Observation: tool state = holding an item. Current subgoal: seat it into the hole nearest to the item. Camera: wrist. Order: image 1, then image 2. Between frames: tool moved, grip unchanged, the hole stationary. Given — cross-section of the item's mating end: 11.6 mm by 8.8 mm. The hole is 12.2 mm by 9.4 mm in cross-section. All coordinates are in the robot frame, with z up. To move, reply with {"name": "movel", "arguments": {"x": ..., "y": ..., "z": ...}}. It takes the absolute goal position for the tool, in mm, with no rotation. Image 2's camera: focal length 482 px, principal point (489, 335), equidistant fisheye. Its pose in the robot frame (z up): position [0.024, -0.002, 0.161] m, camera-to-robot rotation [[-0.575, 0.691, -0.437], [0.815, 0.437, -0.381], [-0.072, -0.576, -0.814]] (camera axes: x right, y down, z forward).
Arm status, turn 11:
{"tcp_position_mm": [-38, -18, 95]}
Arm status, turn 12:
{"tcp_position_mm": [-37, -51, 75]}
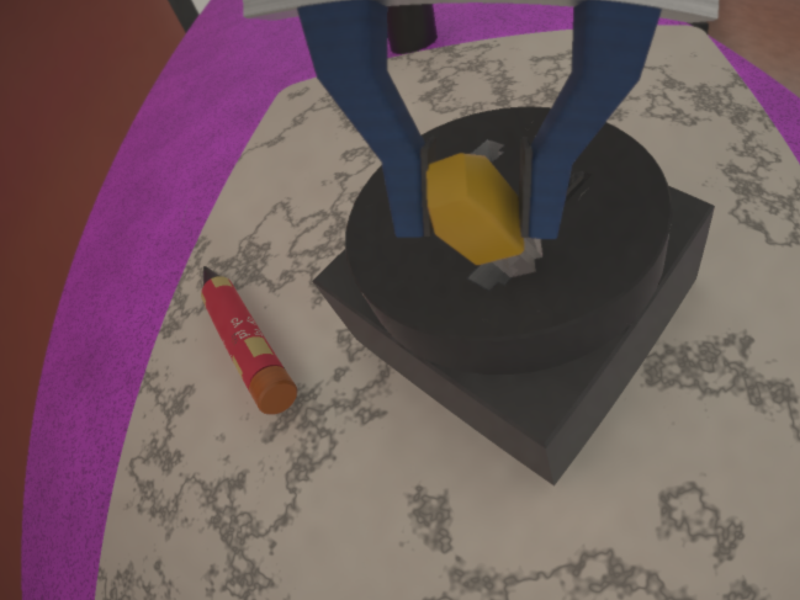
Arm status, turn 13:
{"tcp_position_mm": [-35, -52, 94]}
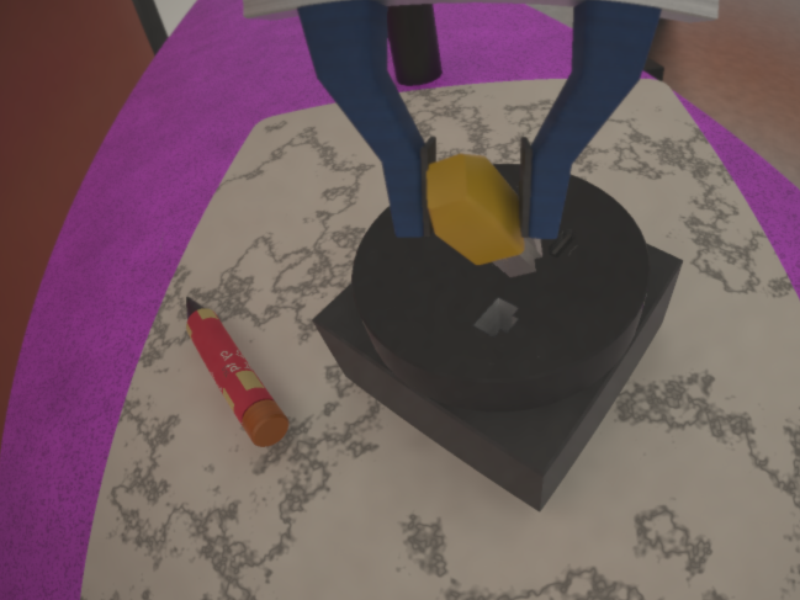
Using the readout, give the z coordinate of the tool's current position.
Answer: 94

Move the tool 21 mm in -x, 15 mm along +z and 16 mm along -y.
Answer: {"name": "movel", "arguments": {"x": -56, "y": -68, "z": 109}}

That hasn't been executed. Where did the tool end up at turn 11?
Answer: [-38, -18, 95]

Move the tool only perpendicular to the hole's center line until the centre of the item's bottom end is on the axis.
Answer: {"name": "movel", "arguments": {"x": -30, "y": -58, "z": 94}}
